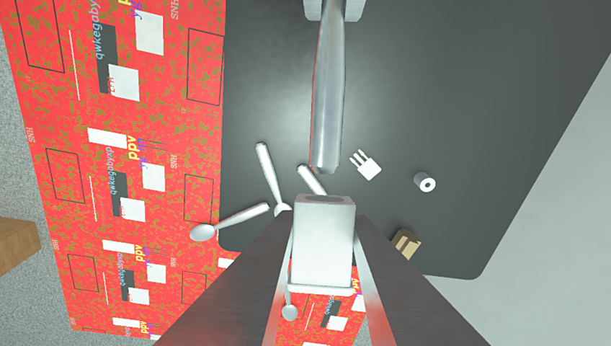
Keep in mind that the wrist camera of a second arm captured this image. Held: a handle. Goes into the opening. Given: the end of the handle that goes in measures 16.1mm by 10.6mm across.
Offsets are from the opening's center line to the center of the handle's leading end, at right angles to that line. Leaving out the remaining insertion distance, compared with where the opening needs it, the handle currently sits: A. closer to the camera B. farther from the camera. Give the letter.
B
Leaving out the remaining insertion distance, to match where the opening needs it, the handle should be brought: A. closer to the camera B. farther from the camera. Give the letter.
A
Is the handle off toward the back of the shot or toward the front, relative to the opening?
Toward the back
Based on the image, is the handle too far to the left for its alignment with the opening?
Yes
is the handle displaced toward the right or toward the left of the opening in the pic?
toward the left
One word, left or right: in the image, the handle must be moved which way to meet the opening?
right
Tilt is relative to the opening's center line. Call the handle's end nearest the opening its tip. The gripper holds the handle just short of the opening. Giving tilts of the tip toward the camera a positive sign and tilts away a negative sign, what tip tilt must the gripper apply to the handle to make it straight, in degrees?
+6°
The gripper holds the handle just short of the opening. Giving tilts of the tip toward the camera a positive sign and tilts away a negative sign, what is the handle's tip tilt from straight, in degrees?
-6°
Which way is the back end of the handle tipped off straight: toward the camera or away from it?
The back end is tipped toward the camera.
